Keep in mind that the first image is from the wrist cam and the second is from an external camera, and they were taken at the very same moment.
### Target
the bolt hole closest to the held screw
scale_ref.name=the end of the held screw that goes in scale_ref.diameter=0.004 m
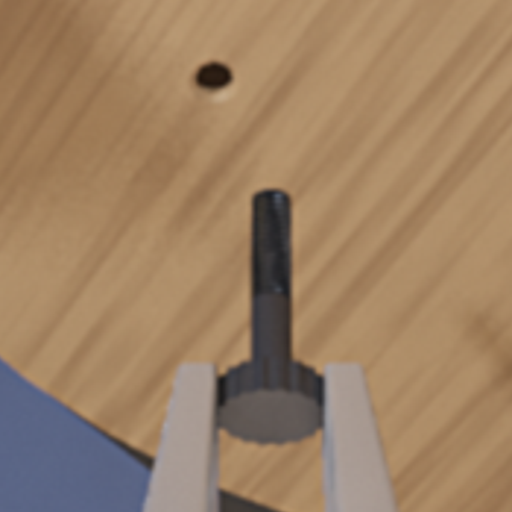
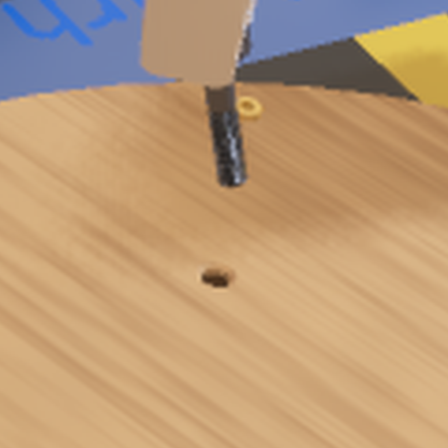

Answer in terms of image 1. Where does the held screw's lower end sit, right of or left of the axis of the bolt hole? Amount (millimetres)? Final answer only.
6.2 mm right
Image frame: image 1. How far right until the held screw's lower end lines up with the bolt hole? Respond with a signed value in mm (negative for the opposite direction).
-6.2
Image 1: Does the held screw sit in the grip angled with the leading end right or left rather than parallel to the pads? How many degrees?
0°
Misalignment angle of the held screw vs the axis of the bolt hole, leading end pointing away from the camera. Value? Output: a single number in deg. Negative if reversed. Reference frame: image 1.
-16
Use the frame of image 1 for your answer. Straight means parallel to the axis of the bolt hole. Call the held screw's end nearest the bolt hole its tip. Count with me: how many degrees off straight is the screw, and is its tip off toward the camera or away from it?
16 degrees, toward the camera.
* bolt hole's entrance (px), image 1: (214, 81)
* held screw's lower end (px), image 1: (271, 199)
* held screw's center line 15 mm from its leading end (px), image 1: (271, 337)
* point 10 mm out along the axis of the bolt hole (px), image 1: (211, 135)
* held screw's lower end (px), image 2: (232, 180)
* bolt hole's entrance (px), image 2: (216, 274)
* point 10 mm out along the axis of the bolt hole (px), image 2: (227, 216)
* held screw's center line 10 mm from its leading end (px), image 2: (223, 115)
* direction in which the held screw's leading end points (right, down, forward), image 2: [0.18, 0.82, 0.55]
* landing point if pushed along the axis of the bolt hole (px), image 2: (210, 302)
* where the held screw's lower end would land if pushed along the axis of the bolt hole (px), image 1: (270, 80)
